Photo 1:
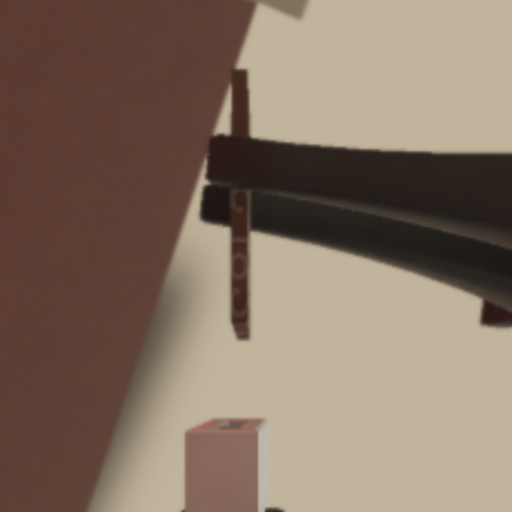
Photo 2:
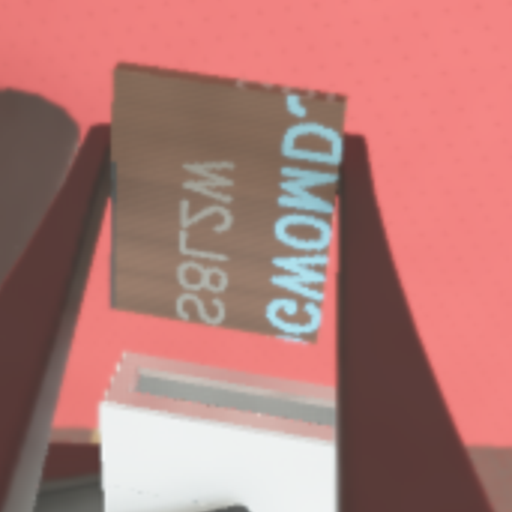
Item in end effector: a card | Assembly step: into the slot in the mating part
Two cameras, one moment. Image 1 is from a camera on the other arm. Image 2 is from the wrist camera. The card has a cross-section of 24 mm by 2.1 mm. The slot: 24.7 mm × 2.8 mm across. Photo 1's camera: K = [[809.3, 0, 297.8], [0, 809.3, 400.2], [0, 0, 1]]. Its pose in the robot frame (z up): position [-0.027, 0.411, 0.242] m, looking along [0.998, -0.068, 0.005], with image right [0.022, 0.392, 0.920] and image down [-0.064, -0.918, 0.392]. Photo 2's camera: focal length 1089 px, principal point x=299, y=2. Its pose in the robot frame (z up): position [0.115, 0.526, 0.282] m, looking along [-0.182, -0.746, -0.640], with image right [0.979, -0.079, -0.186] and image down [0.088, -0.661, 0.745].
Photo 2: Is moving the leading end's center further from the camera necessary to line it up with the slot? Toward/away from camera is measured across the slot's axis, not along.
yes
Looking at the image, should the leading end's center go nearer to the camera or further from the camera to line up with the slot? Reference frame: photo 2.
further
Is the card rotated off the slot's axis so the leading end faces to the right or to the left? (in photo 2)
left
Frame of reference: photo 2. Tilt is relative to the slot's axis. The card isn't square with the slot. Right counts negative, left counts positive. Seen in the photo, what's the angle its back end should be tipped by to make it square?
2.5°
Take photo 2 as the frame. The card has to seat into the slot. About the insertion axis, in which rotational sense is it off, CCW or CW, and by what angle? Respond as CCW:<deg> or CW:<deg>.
CCW:2.4
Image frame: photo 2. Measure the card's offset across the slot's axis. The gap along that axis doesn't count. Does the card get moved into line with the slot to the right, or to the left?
right
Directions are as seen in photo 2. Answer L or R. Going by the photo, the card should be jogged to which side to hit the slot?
R
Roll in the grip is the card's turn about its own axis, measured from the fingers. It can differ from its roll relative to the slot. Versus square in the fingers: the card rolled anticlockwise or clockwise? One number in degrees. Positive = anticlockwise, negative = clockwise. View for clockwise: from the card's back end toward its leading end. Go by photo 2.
-6.2
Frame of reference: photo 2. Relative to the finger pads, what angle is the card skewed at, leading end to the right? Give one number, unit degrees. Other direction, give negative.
-3.5
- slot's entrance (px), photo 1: x=231, y=423
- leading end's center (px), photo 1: x=241, y=332
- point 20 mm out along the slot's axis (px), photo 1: x=231, y=282
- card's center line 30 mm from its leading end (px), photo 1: x=242, y=119
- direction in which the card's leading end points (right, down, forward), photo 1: [0.00, 1.00, -0.02]
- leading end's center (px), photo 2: x=214, y=321
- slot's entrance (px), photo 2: x=235, y=396
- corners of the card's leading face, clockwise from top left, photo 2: x=114, y=298, x=319, y=332, x=316, y=345, x=109, y=310
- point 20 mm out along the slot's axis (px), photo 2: x=238, y=265
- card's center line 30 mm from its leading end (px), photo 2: x=229, y=98
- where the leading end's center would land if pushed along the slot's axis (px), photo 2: x=213, y=403
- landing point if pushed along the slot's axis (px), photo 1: x=241, y=424
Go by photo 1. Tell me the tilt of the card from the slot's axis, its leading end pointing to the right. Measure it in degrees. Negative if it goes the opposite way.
-0.2
